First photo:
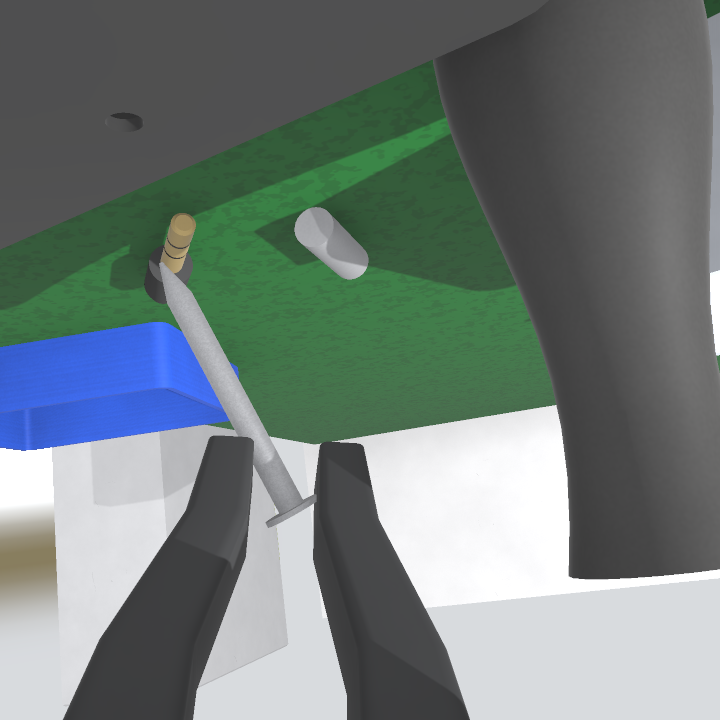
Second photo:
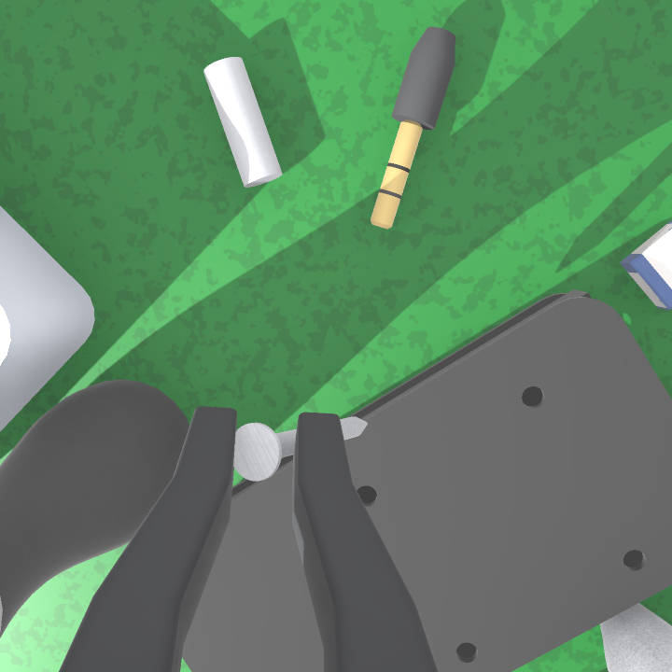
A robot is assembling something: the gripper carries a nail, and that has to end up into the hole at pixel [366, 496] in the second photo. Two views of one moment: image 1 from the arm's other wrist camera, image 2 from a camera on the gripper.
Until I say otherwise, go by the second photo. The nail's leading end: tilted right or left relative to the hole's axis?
right

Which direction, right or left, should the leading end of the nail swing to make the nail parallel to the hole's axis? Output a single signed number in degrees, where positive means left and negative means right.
22

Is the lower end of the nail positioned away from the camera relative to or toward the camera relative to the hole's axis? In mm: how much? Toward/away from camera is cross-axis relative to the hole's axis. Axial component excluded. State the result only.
toward, 24 mm

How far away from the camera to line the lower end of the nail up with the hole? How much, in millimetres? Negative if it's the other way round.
24

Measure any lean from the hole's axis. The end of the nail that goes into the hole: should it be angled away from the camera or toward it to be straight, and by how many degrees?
Toward the camera, 4°
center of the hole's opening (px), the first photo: (124, 122)
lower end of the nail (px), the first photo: (160, 263)
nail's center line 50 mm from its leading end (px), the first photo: (289, 502)
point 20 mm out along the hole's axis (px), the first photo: (132, 240)
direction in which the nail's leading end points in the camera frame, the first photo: [-0.48, -0.87, 0.07]
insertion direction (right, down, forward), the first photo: [-0.13, -0.97, 0.22]
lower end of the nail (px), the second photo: (366, 423)
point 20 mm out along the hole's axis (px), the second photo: (363, 523)
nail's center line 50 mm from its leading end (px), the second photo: (259, 450)
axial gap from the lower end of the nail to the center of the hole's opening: 15 mm
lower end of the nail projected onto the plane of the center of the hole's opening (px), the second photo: (368, 410)
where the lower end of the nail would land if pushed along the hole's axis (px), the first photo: (155, 187)
